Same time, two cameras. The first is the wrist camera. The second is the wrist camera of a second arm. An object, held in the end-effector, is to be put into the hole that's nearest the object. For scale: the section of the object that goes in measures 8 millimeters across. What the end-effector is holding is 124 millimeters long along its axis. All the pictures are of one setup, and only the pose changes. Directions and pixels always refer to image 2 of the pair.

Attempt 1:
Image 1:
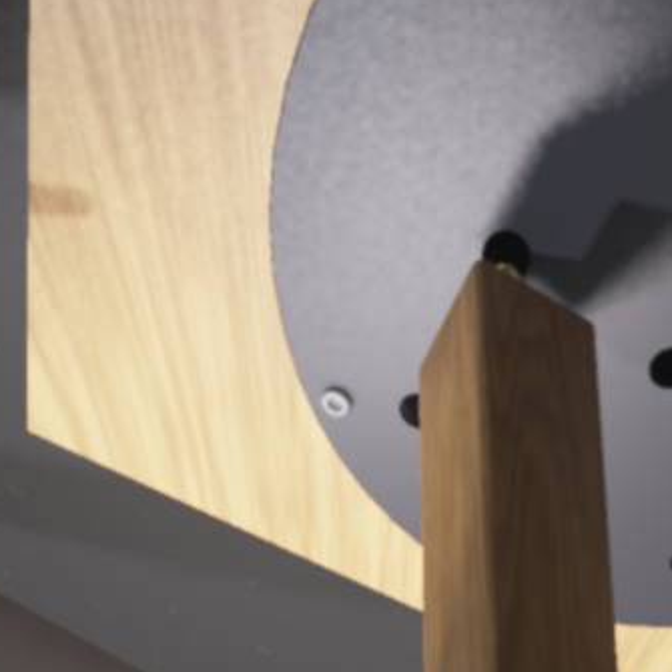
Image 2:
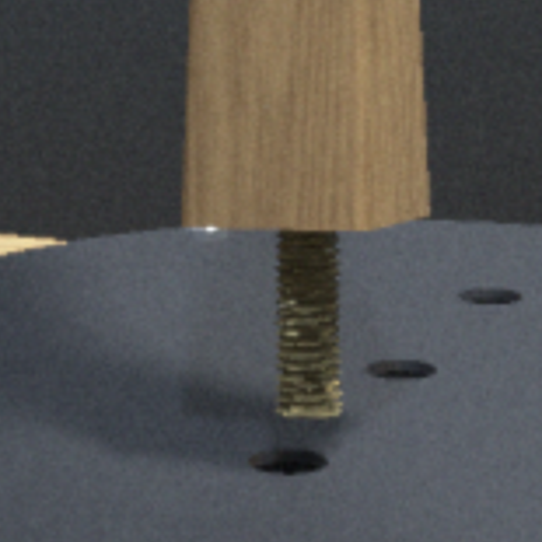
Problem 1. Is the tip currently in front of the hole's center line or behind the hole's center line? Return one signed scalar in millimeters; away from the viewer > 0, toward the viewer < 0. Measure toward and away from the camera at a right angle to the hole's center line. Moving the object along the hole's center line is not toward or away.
0.3
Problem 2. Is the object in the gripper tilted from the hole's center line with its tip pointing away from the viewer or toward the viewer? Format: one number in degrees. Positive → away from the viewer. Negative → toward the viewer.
-8.4
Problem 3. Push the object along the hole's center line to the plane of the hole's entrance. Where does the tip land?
(308, 460)
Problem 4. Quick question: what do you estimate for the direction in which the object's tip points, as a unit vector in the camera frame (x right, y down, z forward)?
[0.02, 0.98, 0.19]

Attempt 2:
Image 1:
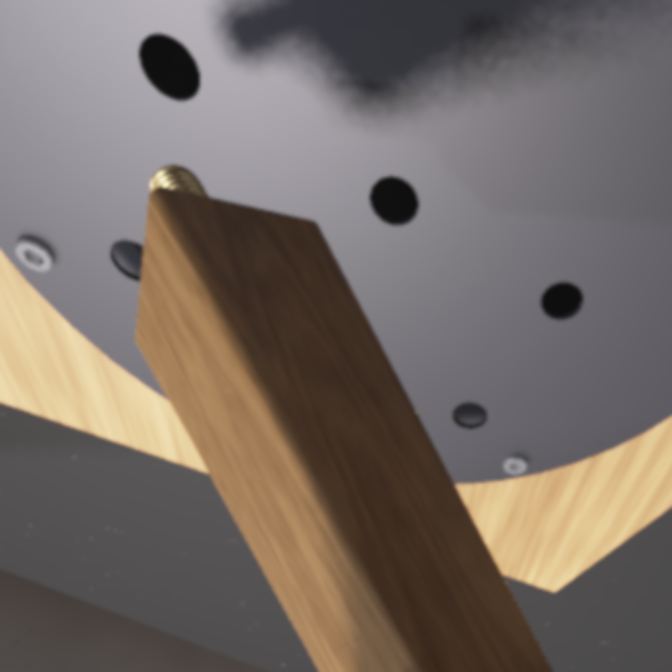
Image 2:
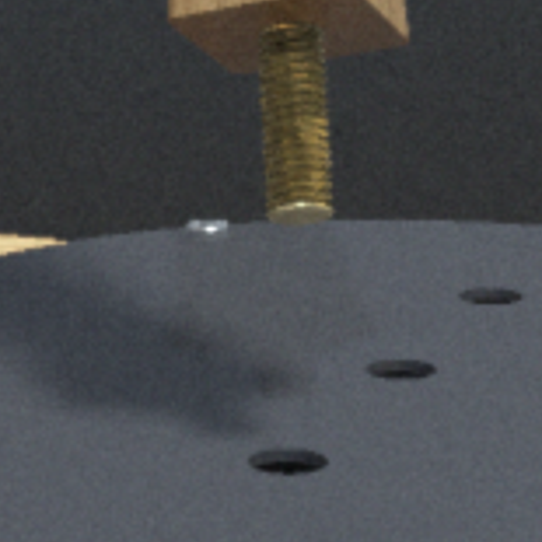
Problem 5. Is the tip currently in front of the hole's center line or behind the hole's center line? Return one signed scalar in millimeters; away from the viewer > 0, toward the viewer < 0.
5.6
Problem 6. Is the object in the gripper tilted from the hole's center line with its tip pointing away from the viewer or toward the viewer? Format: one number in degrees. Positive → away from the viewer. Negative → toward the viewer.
-28.0
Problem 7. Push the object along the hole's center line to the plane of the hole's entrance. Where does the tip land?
(298, 446)
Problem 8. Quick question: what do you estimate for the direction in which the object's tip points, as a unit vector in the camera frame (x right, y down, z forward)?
[0.04, 0.99, -0.16]

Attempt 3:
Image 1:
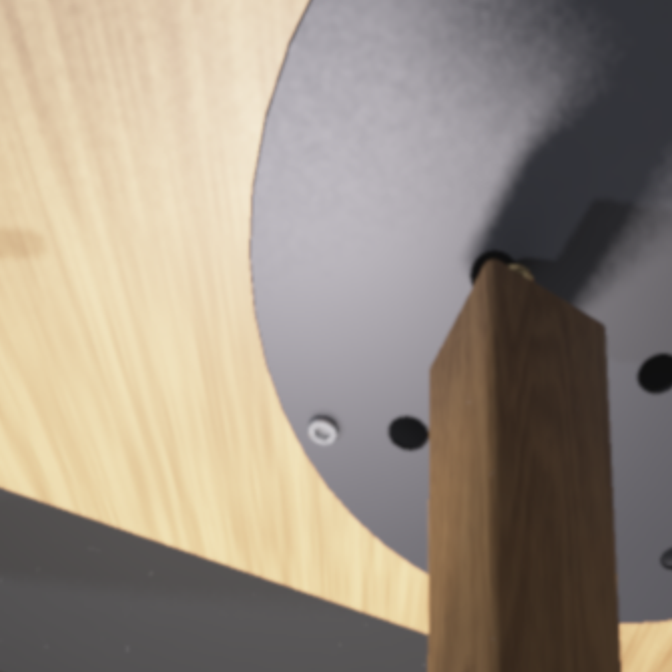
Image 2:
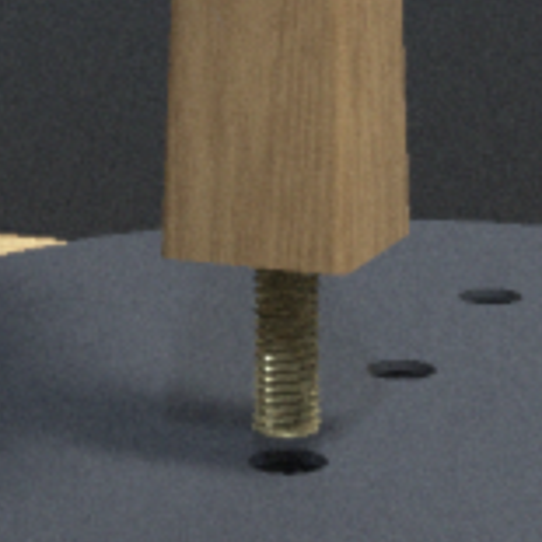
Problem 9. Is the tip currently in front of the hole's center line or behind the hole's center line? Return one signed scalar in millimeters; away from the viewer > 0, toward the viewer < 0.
3.7
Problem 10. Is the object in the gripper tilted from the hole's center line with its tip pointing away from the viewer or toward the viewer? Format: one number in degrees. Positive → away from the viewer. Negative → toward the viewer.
0.0
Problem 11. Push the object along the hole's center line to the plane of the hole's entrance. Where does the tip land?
(286, 451)
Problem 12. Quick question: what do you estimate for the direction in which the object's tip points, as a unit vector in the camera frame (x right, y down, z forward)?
[0.02, 0.94, 0.33]

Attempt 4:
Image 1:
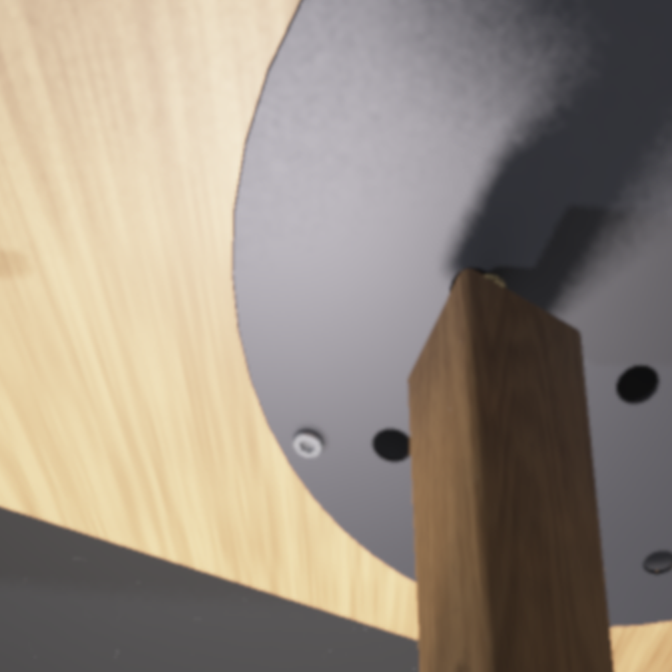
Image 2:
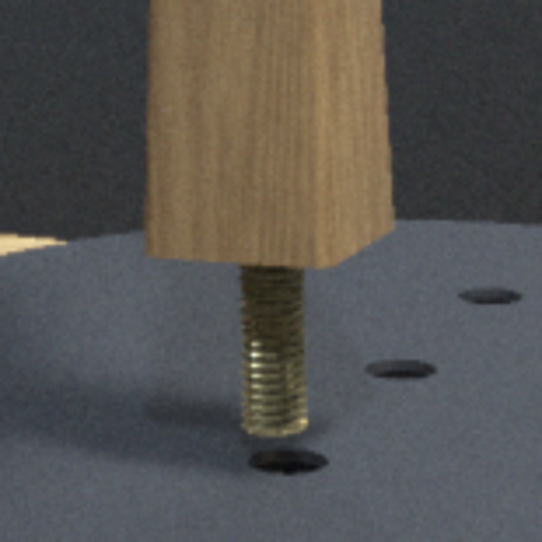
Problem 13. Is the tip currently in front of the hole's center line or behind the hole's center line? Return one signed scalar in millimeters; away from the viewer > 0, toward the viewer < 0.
2.6
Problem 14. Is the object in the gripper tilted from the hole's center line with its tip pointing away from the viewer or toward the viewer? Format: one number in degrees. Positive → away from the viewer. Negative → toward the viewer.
-1.3
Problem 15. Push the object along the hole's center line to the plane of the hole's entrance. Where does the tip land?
(274, 454)
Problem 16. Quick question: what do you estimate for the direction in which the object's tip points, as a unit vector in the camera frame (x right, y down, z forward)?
[0.04, 0.95, 0.30]

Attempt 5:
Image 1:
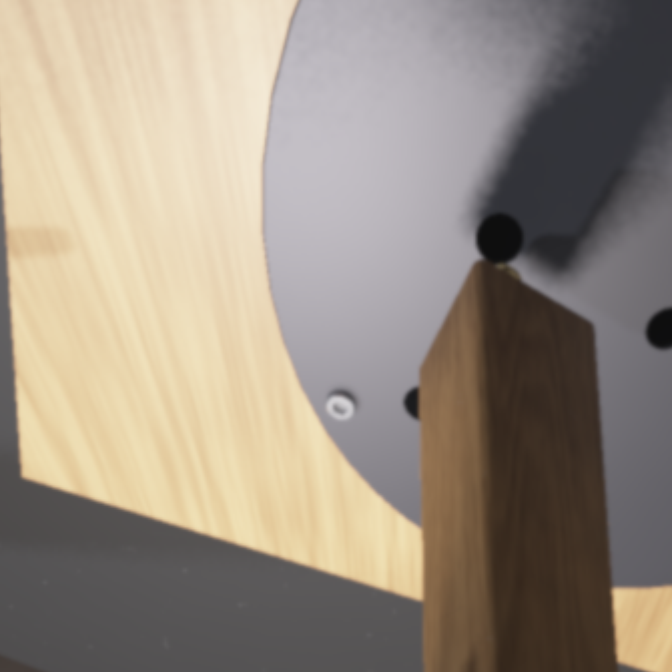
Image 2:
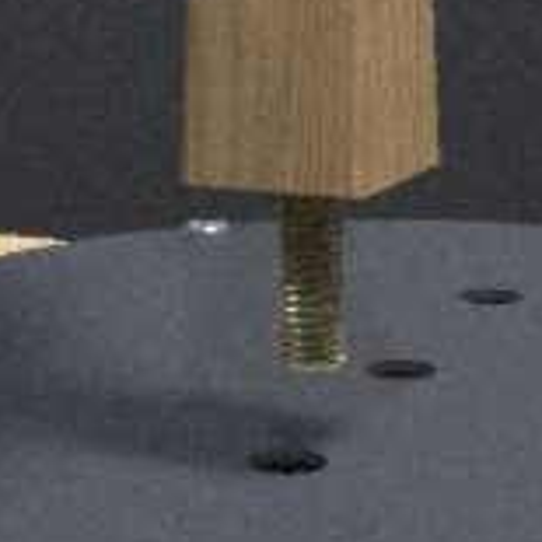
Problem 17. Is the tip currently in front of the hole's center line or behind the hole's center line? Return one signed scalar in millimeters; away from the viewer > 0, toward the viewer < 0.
0.7
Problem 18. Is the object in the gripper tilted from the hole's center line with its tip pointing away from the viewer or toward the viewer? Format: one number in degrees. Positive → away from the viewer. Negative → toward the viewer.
-0.9
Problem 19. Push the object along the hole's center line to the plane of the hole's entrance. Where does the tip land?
(310, 459)
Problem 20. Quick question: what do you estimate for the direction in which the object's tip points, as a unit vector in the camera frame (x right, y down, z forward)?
[0.03, 0.95, 0.31]
